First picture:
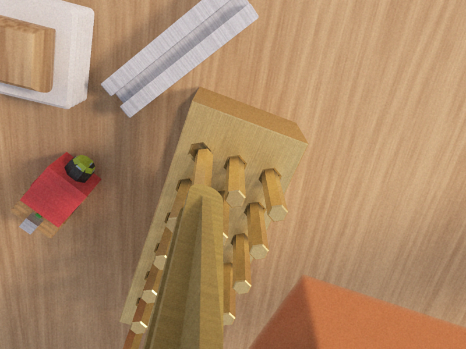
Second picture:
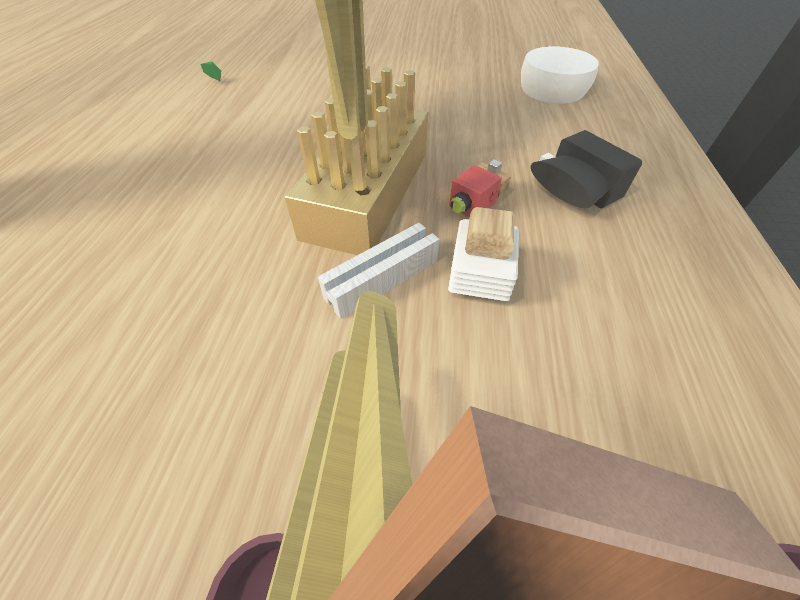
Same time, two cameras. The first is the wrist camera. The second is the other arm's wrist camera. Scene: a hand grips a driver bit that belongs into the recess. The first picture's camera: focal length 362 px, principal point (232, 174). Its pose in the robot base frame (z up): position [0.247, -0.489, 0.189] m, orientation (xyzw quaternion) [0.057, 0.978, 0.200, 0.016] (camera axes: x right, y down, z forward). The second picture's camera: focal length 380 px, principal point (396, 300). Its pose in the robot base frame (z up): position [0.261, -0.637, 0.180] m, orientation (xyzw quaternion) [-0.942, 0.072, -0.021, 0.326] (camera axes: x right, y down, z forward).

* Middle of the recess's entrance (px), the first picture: (199, 152)
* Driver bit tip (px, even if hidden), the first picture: (204, 155)
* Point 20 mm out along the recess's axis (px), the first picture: (194, 169)
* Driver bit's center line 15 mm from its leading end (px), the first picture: (202, 173)
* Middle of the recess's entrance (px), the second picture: (363, 190)
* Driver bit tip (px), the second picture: (360, 188)
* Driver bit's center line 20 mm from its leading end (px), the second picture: (356, 156)
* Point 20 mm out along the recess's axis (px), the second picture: (361, 161)
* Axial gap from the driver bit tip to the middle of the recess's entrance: 0.6 mm
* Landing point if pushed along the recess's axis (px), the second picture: (360, 189)
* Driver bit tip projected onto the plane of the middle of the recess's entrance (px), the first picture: (204, 154)
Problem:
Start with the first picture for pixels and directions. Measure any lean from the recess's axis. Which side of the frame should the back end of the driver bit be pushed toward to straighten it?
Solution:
Left
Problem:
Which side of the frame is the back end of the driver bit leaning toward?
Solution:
Right
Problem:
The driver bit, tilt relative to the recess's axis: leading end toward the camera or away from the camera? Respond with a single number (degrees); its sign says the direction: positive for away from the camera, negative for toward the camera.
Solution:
-9.5
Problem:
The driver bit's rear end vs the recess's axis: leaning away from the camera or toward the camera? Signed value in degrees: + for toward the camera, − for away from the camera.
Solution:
-9.5
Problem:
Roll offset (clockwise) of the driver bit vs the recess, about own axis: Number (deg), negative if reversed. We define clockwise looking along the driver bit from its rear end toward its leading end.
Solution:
+2.7
